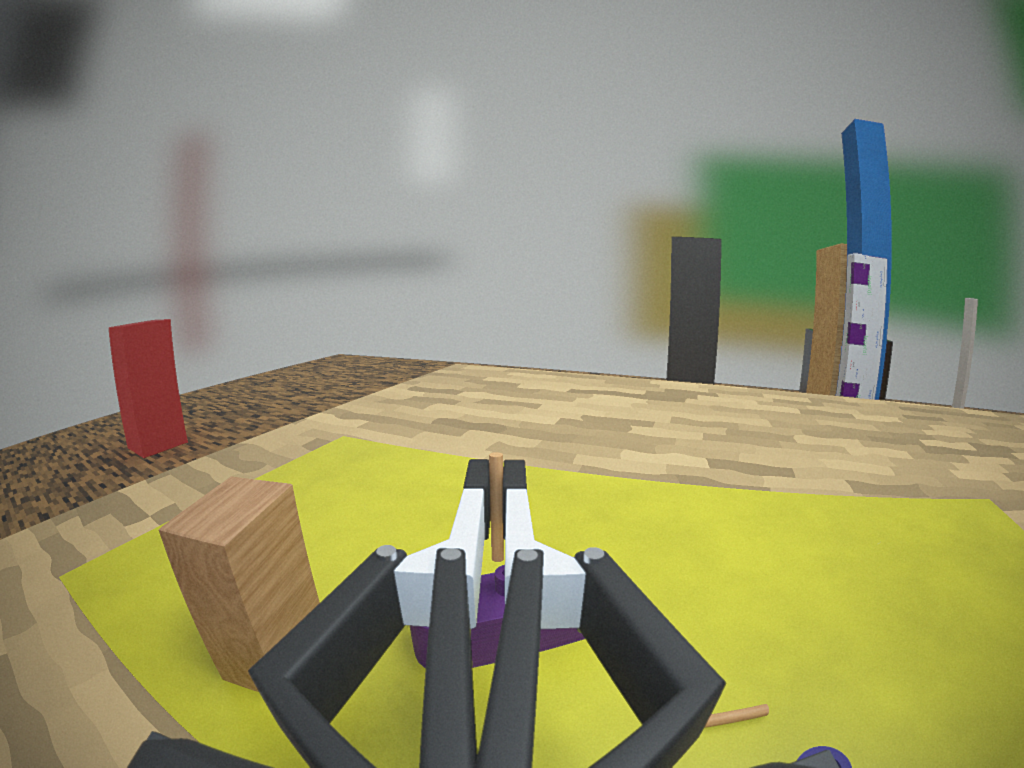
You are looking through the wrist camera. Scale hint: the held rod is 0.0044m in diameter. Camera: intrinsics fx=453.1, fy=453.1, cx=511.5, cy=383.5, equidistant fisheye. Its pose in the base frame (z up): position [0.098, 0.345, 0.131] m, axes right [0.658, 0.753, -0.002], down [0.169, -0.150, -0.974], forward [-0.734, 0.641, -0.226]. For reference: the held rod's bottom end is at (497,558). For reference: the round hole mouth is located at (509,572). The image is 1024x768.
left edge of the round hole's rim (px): (502,572)
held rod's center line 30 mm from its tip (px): (496,481)
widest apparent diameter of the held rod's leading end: 13 px
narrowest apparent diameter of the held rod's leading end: 6 px
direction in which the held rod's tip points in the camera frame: [0.00, 0.98, 0.17]
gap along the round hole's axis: 0.0063 m
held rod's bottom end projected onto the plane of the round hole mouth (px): (498,572)
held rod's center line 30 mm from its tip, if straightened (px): (496,483)
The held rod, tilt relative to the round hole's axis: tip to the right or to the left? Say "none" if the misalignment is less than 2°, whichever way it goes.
none
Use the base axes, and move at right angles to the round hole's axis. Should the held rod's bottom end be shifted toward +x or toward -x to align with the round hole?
+x
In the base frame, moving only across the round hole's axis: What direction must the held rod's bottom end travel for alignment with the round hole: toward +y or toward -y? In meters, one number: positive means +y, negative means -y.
+0.0031
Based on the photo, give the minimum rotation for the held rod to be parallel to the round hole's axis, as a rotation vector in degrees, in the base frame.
[2, 2, 0]
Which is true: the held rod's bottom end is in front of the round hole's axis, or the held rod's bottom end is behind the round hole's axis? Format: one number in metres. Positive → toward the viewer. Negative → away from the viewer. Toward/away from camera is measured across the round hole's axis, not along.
+0.0001
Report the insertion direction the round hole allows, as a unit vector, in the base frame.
[0.00, 0.00, -1.00]
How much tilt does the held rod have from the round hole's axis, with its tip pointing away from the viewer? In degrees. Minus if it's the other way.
-3.0
